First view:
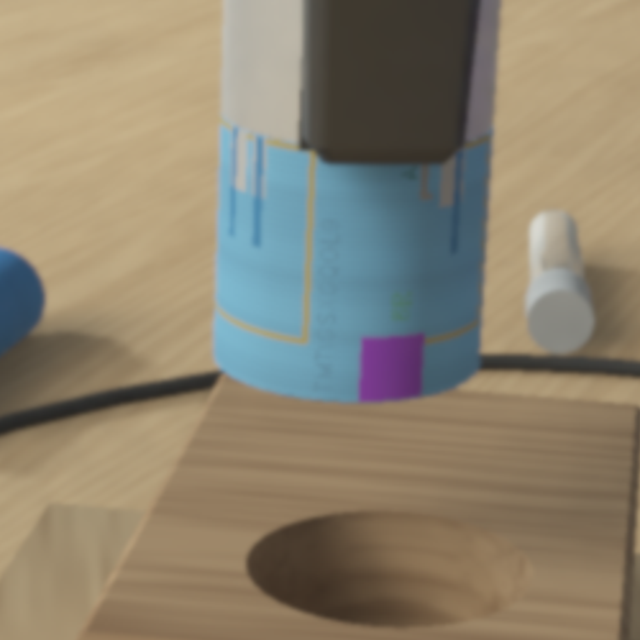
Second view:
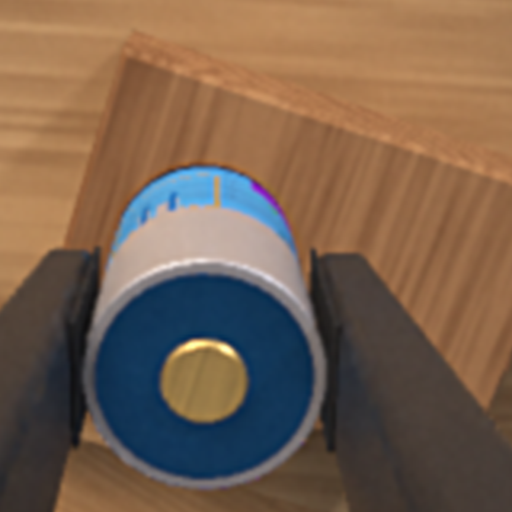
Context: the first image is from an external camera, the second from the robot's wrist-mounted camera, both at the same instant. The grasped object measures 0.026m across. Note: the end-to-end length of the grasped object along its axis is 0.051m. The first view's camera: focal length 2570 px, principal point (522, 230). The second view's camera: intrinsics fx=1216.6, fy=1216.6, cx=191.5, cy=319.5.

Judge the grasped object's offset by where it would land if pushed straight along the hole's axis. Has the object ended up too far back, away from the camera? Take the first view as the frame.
No
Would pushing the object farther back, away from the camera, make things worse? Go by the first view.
No
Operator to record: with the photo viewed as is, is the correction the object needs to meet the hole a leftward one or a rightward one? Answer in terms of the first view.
Rightward
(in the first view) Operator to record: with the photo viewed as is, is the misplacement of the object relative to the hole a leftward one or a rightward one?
Leftward
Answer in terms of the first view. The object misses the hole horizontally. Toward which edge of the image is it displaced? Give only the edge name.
left
